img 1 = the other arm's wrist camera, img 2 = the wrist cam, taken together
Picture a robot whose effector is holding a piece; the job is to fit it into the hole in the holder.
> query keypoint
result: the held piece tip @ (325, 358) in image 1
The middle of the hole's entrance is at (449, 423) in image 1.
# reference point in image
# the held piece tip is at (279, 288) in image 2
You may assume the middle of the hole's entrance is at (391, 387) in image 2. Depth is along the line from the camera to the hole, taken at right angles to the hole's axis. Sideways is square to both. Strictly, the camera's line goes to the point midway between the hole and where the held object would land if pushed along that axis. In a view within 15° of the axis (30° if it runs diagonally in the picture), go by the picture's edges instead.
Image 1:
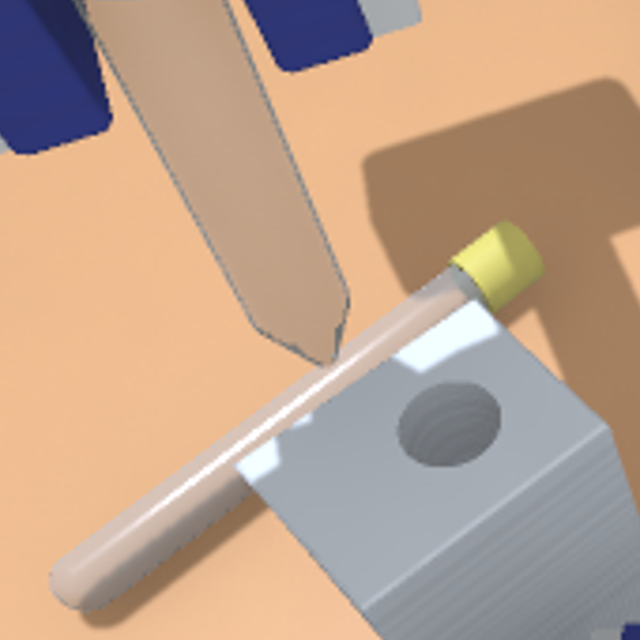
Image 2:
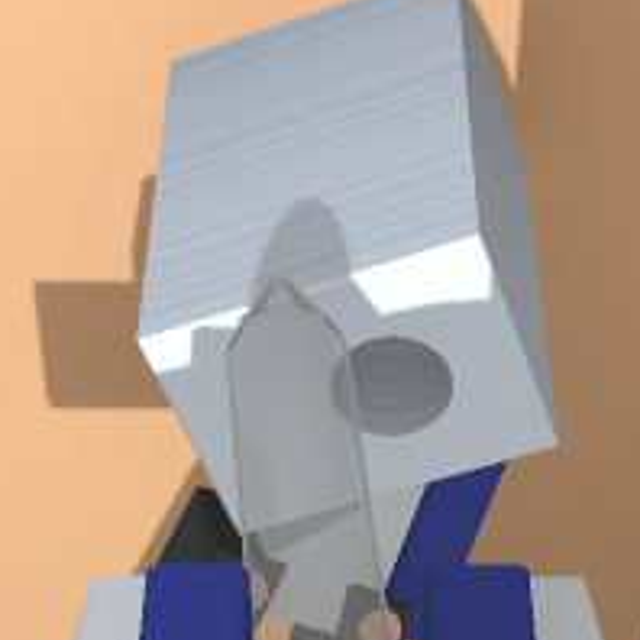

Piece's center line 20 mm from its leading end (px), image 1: (259, 222)
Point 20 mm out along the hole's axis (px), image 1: (379, 291)
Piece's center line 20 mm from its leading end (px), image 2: (298, 450)
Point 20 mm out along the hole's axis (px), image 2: (396, 535)
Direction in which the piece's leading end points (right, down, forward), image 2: [-0.09, -0.73, 0.68]
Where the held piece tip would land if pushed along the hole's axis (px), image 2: (279, 273)
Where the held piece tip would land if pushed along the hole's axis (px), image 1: (333, 371)
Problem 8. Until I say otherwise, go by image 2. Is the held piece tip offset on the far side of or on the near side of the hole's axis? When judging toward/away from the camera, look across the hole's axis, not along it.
Near side
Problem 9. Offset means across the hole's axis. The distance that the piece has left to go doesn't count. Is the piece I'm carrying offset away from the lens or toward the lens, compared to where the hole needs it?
It's offset toward the lens.
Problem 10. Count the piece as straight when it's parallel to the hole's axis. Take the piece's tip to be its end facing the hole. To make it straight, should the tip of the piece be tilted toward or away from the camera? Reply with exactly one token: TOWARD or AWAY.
AWAY
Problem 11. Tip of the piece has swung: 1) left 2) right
1
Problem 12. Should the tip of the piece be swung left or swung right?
It should be swung right.
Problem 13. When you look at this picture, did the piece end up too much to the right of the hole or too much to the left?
left
